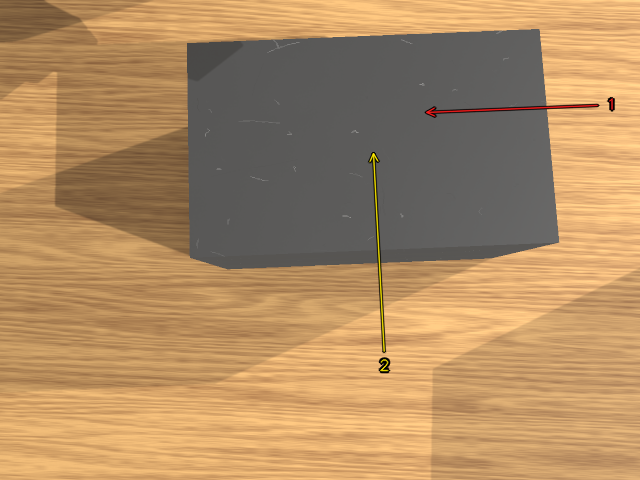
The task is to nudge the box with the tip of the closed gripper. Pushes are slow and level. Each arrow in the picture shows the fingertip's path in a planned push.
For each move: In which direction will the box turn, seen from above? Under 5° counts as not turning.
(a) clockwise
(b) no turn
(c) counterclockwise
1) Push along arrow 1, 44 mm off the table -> c
